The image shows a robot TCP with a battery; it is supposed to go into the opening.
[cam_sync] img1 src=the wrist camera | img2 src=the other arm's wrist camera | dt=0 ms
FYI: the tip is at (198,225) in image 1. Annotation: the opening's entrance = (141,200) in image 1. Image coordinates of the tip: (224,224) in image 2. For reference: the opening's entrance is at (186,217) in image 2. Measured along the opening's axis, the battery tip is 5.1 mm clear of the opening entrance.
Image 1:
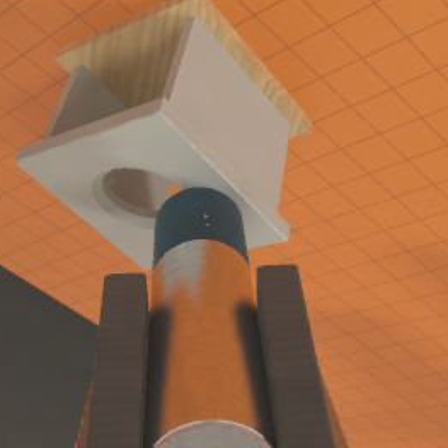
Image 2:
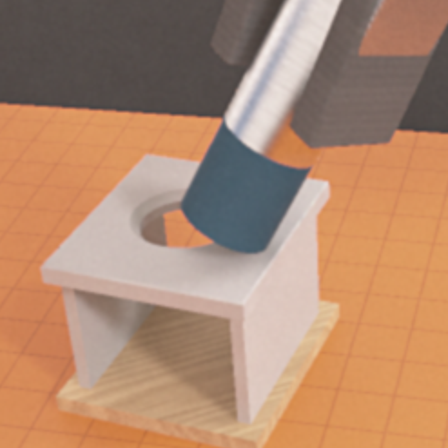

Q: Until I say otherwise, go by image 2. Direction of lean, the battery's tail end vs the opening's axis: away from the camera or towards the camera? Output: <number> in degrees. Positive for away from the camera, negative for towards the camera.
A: +1
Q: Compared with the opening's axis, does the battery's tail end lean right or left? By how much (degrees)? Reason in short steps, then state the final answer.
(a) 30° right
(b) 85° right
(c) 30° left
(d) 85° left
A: Tip at (224,224)
30 mm back along its center line: (287,105)
If it were straight, that would be at (213,95)
The difference has a component of 73.6 px right
At about 4.98 px/mm, that's 73.6 / 4.98 = 14.8 mm
Its tail end leans asin(14.8 / 30) = 30° that way, so its tip points left
So: a
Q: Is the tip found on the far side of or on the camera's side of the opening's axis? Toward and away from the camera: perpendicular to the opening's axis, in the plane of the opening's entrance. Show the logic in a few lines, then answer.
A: Image 2: tip at (224,224), opening at (186,217)
Image 1: tip at (198,225), opening at (141,200)
Let g be the gap along the axis, d the offset away from image 2's camera, and s the offset to the right in image 2
s ≈ 8.1 mm
In image 2 it looks -2.4 mm out along the axis: 0.86 g + 0.51 d - 0.01 s = -2.4
In image 1 it looks 14.7 mm across the axis (right is positive): -0.97 d + 0.25 s = 14.7
Solving: g = 5.1 mm, d = -13.1 mm
So: camera's side
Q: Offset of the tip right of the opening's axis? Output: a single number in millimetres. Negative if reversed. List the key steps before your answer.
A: Tip at (224,224), opening at (186,217)
Gap along the axis ≈ 5.1 mm
Pushed straight in, it lands at (225,244)
Its miss has a component of 36.8 px right
Scale that way ≈ 4.53 px/mm
Offset = 36.8 / 4.53 = 8.1 mm
So: +8.1
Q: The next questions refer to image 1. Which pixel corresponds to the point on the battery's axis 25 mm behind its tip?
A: (202,291)
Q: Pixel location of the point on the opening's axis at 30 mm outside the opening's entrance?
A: (107,315)
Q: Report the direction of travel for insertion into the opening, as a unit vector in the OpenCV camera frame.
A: [0.19, -0.68, 0.70]
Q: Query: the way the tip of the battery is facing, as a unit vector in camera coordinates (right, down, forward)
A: [-0.04, -0.30, 0.95]
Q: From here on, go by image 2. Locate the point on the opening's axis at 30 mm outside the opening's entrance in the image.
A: (173,93)
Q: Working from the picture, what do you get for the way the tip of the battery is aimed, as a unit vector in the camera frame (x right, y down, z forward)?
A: [-0.44, 0.73, 0.51]
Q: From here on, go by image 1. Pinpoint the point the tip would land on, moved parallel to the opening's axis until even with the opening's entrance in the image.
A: (203,207)
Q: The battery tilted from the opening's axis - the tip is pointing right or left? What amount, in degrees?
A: 7° left
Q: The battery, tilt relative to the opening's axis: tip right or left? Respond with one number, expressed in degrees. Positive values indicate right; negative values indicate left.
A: -7
